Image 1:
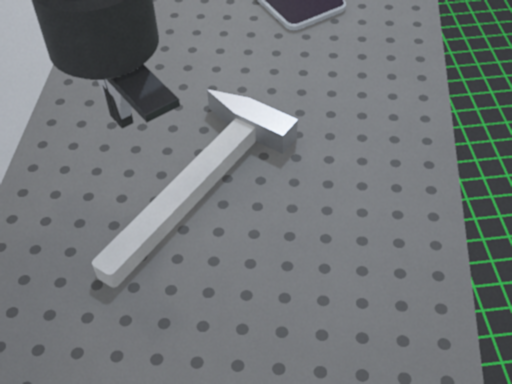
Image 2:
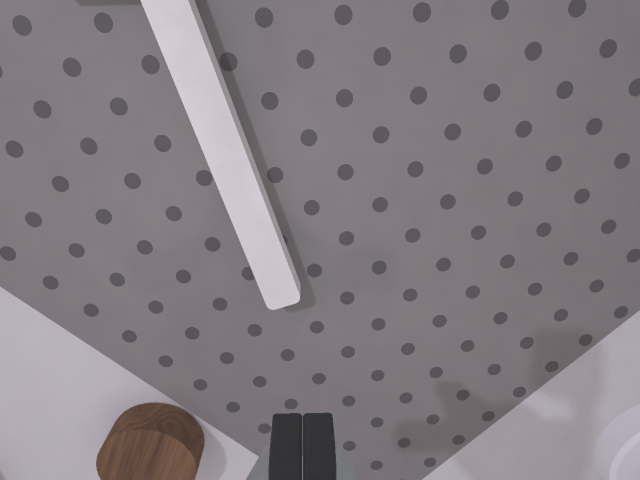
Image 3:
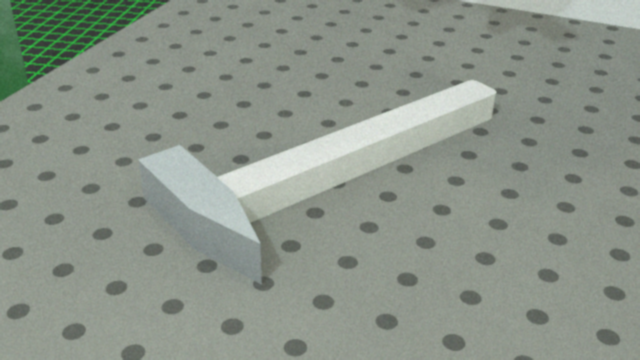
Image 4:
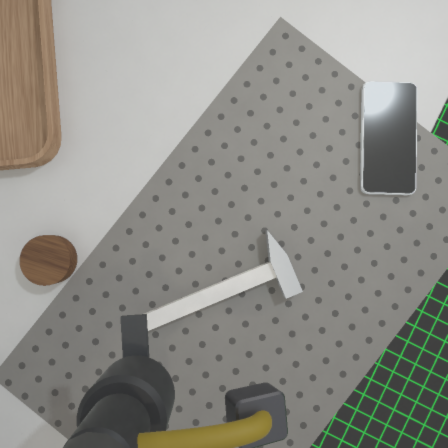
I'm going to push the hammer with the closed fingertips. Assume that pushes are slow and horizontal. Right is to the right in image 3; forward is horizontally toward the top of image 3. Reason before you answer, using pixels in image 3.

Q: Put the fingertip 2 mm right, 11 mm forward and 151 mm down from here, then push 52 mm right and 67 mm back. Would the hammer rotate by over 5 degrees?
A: Center of mass: (220, 197)
Path: (418, 90) to (521, 145)
Looking along the push, its line passes 165 mm left of the center of mass.
Pushing on the left turns it clockwise.
Answer: Yes
